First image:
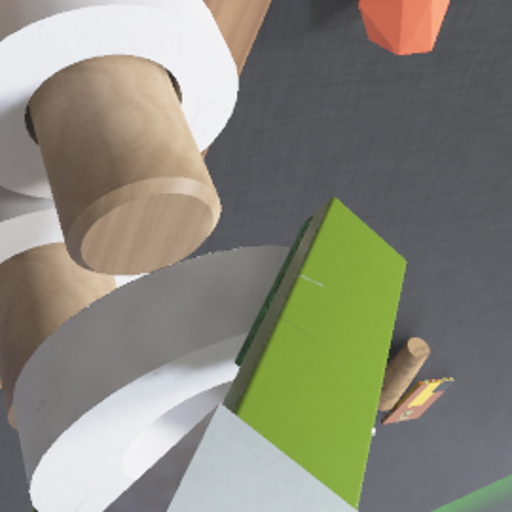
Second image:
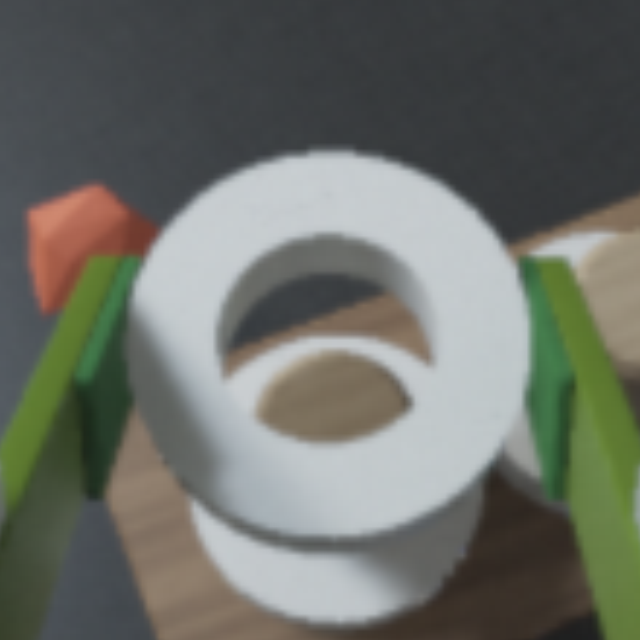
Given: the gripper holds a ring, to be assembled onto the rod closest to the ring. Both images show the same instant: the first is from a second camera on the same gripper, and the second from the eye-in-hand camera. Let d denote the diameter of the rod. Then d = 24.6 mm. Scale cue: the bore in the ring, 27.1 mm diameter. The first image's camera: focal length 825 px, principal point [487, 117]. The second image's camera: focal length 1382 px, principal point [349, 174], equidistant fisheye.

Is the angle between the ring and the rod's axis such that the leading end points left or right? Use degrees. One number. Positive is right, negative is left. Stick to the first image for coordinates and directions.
0
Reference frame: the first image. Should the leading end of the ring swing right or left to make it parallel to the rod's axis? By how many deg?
0°
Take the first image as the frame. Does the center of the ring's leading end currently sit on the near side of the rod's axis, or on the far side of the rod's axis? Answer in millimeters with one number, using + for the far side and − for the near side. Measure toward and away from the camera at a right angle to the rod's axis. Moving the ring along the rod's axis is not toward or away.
0.4
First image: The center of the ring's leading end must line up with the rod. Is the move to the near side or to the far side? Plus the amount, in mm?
0.4 mm to the near side
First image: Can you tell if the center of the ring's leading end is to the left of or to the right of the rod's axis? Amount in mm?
1.1 mm right
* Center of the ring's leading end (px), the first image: [196, 350]
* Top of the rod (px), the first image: [149, 235]
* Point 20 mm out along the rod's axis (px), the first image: [183, 336]
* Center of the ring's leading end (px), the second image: [329, 369]
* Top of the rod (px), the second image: [334, 425]
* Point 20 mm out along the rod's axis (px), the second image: [333, 383]
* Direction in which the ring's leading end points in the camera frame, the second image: [0.00, 0.44, 0.90]
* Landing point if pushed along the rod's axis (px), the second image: [331, 418]
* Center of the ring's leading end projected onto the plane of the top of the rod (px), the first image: [156, 234]
